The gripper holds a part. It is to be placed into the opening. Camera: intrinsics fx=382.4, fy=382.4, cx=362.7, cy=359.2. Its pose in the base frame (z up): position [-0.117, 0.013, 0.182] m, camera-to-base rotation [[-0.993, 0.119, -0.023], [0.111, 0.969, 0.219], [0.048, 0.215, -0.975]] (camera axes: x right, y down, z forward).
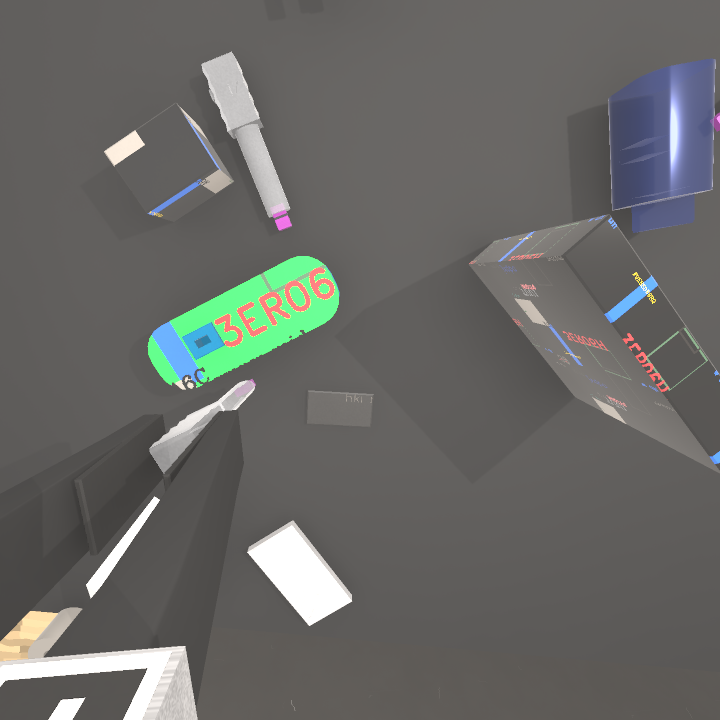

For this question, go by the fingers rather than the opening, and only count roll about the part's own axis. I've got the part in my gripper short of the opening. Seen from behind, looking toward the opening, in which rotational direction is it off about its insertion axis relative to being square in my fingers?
Counter-clockwise
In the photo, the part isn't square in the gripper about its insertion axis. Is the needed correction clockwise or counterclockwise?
Clockwise
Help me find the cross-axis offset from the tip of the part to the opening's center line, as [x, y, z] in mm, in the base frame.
[15.6, -20.8, 0.0]
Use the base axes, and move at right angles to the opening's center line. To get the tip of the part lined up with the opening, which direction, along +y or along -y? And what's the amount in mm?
20.8 mm -y
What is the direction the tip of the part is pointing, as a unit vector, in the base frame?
[-0.03, 0.02, -1.00]
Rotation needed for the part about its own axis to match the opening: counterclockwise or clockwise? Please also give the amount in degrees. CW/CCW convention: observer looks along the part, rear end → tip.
1° counterclockwise
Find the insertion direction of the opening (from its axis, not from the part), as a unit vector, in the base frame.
[0.00, 0.00, -1.00]
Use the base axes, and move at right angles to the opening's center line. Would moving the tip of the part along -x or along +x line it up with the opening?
+x
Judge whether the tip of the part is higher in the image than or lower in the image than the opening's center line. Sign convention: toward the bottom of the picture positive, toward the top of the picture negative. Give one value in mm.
+19.0
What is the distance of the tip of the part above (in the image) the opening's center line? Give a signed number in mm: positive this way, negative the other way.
-19.0
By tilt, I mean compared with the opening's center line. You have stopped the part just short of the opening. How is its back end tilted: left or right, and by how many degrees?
Left, 2°
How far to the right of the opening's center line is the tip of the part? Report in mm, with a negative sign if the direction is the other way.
+17.9
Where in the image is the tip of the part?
(248, 384)
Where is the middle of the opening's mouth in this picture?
(202, 341)
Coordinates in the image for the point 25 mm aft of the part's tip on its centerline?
(229, 402)
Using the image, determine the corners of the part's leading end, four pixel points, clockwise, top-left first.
(240, 384), (252, 378), (256, 384), (244, 390)
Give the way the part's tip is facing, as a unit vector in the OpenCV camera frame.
[-0.02, -0.20, 0.98]
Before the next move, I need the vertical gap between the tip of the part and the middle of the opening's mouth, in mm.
0.3
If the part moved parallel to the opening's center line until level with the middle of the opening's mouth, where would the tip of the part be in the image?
(248, 384)
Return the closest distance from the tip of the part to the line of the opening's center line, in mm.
26.1
